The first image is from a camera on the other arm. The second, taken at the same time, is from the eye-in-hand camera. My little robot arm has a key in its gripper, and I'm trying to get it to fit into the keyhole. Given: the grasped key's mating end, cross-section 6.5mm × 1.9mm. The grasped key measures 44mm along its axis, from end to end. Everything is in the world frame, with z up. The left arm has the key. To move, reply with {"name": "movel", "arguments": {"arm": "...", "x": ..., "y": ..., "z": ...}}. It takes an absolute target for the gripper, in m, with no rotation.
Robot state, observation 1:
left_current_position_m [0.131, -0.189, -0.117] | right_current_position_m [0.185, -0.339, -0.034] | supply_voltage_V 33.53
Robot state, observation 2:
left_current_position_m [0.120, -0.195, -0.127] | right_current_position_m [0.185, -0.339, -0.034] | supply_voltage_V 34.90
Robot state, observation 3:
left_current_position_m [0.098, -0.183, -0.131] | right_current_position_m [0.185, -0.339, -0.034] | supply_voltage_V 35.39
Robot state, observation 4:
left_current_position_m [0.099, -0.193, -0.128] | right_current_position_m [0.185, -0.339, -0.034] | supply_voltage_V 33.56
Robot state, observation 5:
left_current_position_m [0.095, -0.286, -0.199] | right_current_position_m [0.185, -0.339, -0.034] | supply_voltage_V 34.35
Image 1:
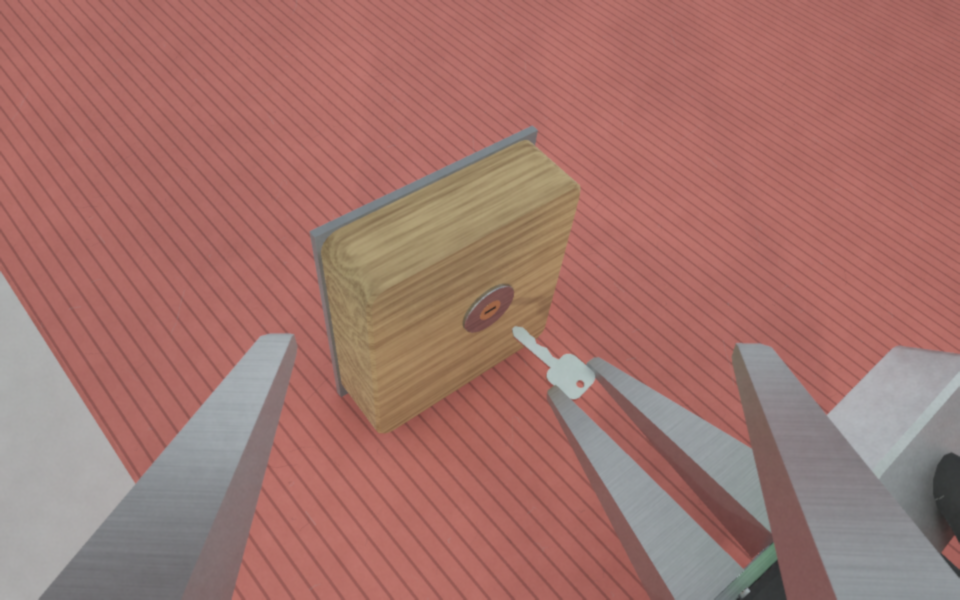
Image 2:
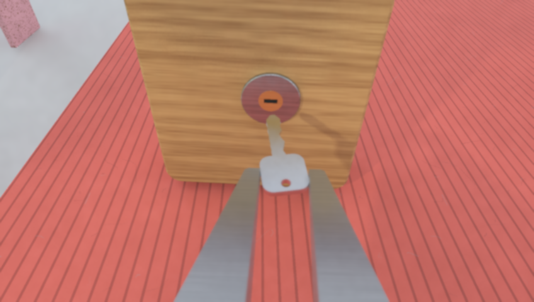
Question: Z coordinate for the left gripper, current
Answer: -0.199 m
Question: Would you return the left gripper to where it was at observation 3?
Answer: {"name": "movel", "arguments": {"arm": "left", "x": 0.098, "y": -0.183, "z": -0.131}}
